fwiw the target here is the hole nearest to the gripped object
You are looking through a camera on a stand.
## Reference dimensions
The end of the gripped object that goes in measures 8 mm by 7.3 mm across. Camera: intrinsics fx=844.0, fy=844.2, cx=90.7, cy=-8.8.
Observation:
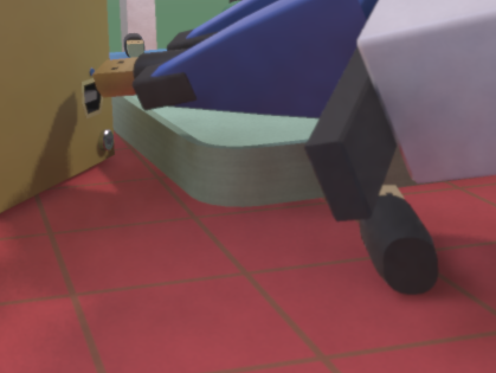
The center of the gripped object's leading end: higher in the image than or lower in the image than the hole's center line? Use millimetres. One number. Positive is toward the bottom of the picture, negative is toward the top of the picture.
-5
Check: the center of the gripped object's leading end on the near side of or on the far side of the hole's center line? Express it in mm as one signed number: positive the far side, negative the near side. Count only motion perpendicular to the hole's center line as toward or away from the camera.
-7
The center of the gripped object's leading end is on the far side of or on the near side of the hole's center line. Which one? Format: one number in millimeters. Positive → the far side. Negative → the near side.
-7
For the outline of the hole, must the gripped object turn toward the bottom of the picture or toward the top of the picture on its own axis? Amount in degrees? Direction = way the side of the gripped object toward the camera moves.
up, 17.3°
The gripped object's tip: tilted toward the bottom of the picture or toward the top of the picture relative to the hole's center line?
down
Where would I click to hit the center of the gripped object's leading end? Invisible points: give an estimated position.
x=102, y=79
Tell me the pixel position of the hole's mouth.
x=92, y=97
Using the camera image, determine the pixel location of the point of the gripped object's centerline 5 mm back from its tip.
x=119, y=78
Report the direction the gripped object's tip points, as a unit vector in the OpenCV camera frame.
[-0.84, 0.12, 0.53]
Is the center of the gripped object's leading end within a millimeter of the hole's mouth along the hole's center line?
no
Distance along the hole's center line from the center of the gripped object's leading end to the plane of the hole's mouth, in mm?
7 mm
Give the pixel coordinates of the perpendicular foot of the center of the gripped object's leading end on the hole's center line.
x=115, y=98
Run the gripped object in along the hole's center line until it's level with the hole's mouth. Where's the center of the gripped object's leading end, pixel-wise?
x=79, y=78
